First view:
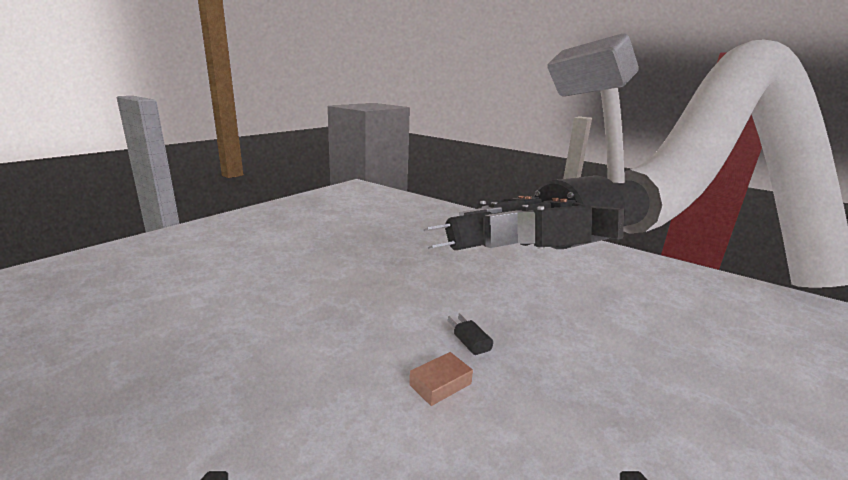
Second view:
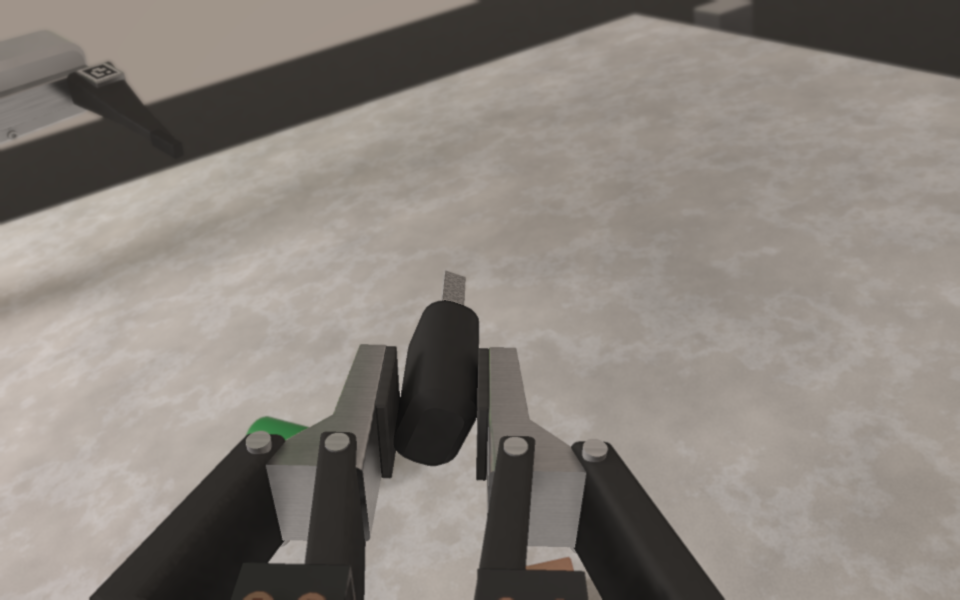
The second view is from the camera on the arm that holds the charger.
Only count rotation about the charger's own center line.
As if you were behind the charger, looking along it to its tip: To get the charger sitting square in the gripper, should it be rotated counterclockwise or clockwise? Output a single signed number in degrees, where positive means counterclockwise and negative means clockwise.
20

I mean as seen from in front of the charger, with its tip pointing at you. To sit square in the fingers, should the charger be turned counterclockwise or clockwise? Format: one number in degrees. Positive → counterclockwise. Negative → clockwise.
-20
